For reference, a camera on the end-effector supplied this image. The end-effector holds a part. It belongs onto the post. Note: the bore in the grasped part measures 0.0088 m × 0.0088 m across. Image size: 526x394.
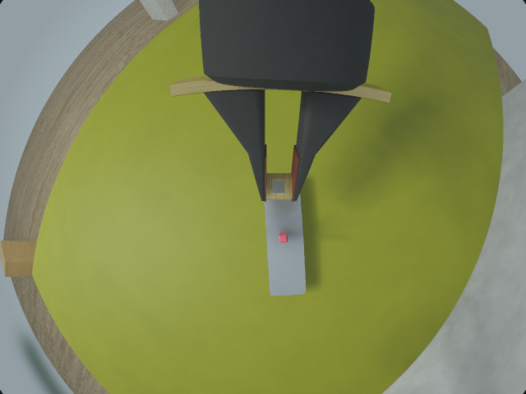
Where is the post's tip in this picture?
(283, 238)
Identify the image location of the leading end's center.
(278, 187)
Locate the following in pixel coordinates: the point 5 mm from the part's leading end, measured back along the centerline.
(278, 186)
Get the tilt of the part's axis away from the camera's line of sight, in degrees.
9°
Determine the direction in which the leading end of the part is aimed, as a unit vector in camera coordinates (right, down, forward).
[0.01, 0.09, 1.00]
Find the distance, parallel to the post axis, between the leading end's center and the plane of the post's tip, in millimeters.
Can't tell exactly when looking along the axis: about 5 to 20 mm. A side view would settle it.
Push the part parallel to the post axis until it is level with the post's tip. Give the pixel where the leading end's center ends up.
(278, 189)
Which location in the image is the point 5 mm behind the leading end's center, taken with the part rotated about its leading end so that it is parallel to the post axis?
(278, 186)
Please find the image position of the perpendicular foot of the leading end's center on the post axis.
(283, 239)
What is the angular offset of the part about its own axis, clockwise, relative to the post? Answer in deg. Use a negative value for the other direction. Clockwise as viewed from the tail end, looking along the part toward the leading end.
4
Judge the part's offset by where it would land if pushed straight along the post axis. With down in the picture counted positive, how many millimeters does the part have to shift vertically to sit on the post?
35 mm
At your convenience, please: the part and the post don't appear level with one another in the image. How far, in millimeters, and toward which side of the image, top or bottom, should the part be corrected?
Toward the bottom, 35 mm
